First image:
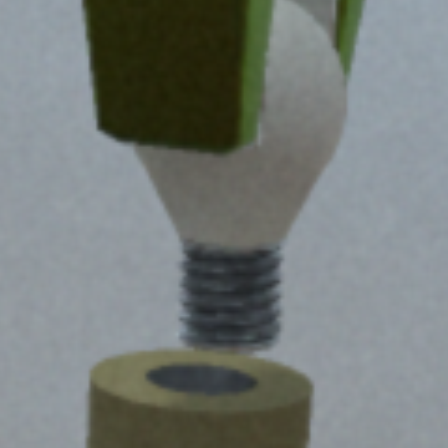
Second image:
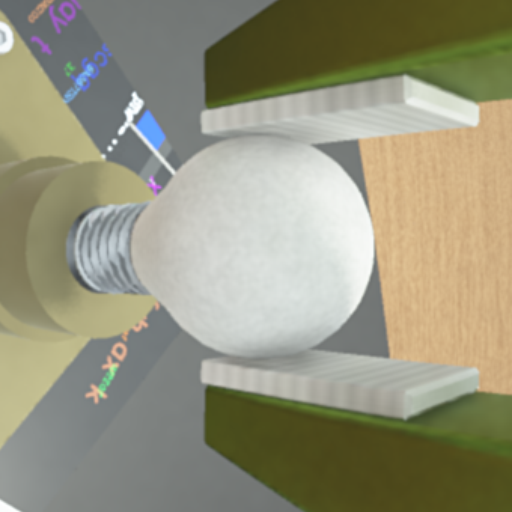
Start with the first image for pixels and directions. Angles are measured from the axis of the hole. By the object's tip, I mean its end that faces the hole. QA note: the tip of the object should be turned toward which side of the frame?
Left

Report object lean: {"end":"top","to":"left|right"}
{"end":"top","to":"left"}

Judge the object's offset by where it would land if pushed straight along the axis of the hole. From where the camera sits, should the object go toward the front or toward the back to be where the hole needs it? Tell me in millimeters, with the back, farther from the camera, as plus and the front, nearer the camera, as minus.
+0.9 mm

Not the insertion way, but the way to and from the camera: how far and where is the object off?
0.9 mm too close to the camera

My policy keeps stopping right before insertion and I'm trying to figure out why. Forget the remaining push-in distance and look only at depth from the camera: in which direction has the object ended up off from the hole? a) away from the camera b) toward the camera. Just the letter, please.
b

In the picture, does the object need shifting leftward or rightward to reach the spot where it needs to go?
It needs shifting leftward.

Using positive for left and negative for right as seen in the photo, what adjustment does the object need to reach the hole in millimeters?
+2.8 mm
